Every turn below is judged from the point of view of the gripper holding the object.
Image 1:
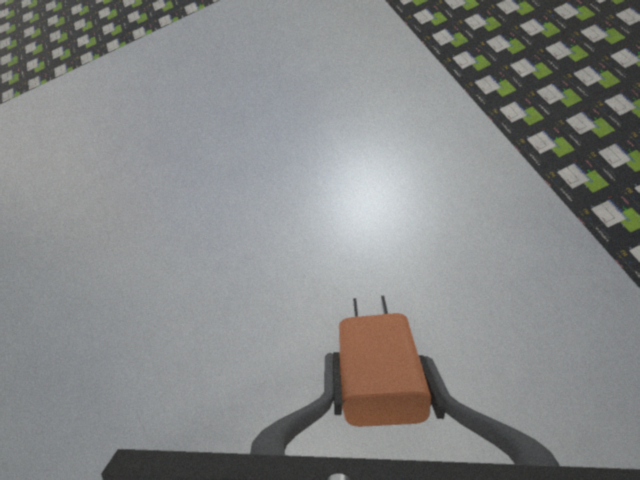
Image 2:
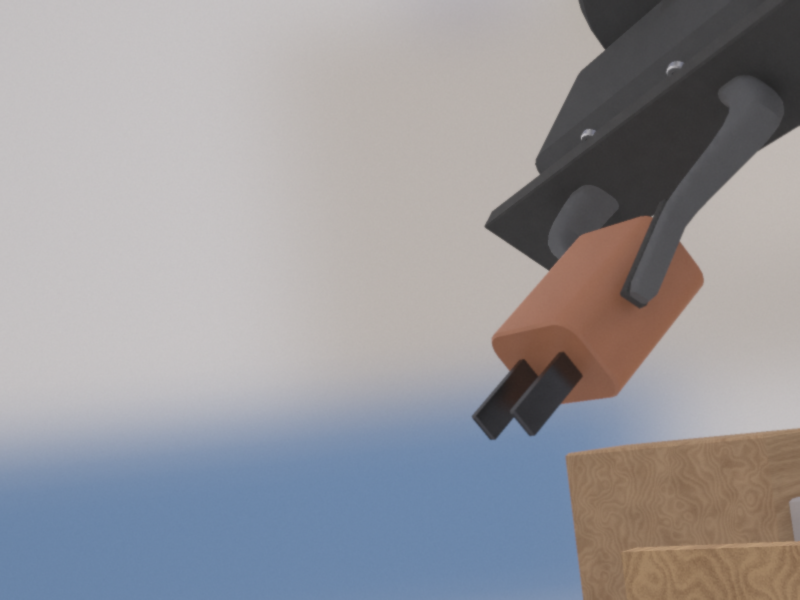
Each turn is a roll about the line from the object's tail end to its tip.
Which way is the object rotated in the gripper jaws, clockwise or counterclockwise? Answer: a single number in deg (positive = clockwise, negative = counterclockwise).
-10
